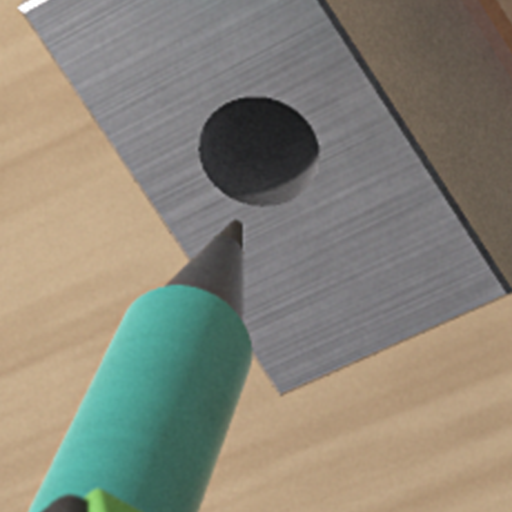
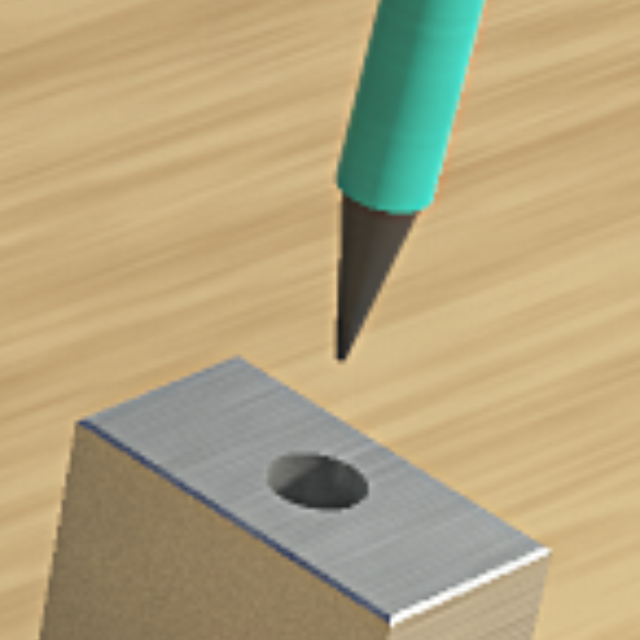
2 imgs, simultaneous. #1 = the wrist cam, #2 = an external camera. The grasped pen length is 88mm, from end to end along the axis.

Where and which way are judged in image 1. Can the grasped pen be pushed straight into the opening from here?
No. Swing the grasped pen's tail end 2.7 deg to the right, pivoting on its leading end. Then push it straight in.
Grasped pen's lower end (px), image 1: [236, 225]
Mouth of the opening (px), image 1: [258, 151]
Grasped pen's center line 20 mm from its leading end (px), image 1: [187, 340]
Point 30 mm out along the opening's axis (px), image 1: [208, 315]
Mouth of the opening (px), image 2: [316, 481]
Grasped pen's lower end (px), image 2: [340, 359]
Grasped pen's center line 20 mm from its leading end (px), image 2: [382, 193]
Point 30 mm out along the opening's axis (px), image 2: [365, 233]
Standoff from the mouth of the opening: 15 mm
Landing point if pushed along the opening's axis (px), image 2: [316, 483]
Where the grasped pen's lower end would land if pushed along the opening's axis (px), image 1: [260, 148]
